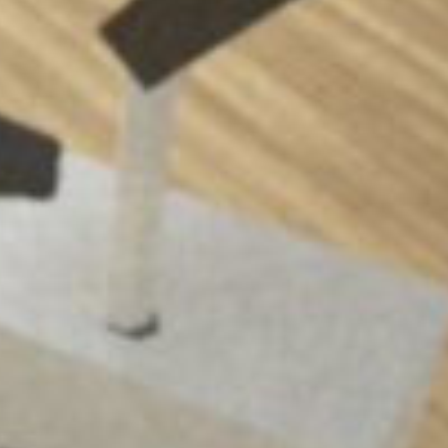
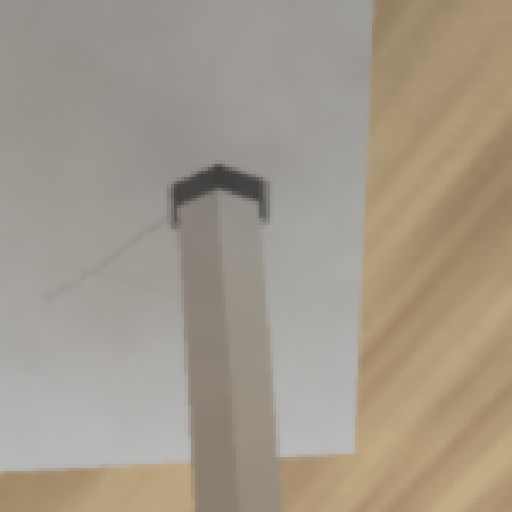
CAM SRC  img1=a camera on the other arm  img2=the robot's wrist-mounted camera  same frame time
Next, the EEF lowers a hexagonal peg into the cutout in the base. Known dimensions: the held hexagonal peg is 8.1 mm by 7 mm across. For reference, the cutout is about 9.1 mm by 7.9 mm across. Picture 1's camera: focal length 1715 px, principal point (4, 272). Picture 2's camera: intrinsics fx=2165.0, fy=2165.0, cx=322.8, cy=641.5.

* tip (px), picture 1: (124, 314)
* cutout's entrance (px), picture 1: (133, 319)
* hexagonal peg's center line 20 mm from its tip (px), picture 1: (137, 206)
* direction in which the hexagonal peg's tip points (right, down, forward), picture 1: [-0.05, 0.80, 0.60]
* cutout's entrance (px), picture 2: (219, 204)
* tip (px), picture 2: (219, 220)
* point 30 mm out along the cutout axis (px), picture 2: (238, 487)
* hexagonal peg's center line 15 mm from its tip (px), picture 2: (228, 359)
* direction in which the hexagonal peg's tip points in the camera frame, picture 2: [-0.07, -0.87, 0.49]
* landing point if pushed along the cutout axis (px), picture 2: (219, 217)
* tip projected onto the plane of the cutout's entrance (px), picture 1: (124, 315)

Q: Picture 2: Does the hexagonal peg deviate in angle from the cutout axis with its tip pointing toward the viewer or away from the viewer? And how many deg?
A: 2° toward

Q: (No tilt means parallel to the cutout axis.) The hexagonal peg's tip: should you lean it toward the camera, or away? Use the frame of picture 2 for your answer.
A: away

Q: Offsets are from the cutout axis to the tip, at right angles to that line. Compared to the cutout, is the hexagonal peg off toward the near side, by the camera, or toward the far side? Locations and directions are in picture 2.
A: Toward the far side, 2 mm.

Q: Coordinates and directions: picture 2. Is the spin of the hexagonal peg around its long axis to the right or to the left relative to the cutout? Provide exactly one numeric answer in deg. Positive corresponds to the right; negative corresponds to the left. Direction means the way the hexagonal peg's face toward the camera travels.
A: -1

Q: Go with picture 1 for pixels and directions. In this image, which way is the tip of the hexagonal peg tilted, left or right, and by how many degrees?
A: Right, 2 degrees

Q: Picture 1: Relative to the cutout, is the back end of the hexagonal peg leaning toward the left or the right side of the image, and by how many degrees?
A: Toward the left side, 2 degrees
